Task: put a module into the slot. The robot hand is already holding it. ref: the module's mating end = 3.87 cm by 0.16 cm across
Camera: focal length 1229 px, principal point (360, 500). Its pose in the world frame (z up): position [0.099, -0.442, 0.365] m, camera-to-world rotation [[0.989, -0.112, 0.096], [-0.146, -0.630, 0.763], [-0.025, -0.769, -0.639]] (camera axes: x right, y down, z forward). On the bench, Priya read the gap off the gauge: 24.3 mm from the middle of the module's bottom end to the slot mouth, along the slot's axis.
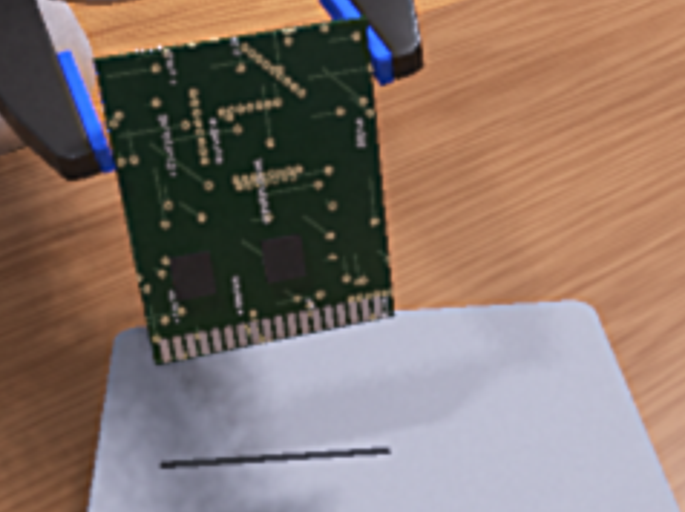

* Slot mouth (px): (275, 457)
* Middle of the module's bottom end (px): (276, 339)
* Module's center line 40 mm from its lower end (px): (238, 76)
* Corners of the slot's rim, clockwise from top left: (160, 461), (389, 446), (391, 454), (159, 469)
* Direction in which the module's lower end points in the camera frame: [0.10, 0.86, 0.50]
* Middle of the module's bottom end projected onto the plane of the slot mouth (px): (286, 461)
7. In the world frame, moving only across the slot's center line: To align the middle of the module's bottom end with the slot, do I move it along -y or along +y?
+y
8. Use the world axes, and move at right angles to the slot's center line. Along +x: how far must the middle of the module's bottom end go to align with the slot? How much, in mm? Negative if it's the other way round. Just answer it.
-2
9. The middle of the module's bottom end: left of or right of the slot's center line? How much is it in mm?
Right, 2 mm
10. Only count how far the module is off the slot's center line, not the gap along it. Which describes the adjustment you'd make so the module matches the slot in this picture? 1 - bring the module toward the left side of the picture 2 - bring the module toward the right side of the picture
1
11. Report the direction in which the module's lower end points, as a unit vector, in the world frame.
[0.05, -0.17, -0.98]
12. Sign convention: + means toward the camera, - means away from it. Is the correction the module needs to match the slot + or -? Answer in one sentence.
The correction is -.
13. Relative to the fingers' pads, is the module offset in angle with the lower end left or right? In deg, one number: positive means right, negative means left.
-7.6
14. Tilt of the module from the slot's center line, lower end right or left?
Right
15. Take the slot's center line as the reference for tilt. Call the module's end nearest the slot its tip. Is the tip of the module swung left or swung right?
It's swung right.
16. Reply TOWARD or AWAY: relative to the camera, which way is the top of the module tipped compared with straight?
AWAY
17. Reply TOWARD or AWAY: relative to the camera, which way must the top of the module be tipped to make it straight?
TOWARD
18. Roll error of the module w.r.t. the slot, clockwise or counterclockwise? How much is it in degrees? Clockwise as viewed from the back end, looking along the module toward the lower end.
Counterclockwise, 12.5°
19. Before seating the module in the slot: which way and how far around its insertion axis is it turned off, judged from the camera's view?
counterclockwise 12.5°
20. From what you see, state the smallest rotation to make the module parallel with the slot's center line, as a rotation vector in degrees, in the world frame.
[10, 3, 0]
